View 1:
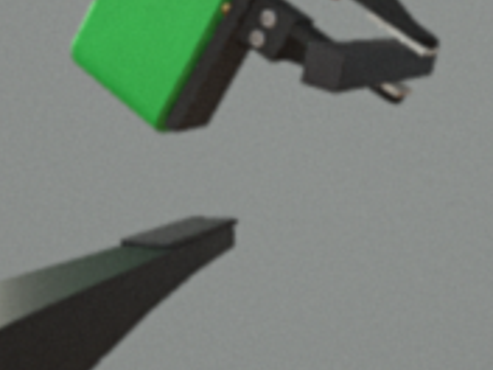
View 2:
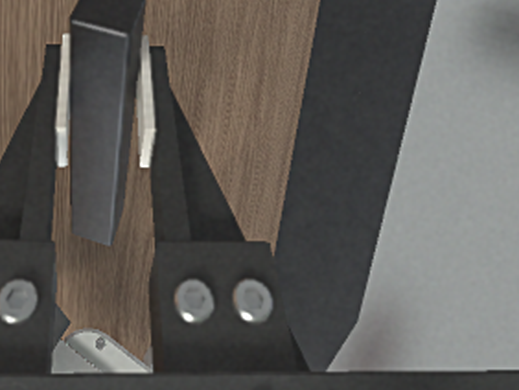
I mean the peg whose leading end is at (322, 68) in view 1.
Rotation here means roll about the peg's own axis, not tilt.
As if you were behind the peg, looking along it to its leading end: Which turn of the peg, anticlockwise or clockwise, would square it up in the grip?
anticlockwise
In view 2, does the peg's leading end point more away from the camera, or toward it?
away
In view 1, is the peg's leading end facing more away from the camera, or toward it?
toward
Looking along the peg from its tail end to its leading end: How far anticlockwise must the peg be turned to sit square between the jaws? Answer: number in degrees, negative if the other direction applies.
18
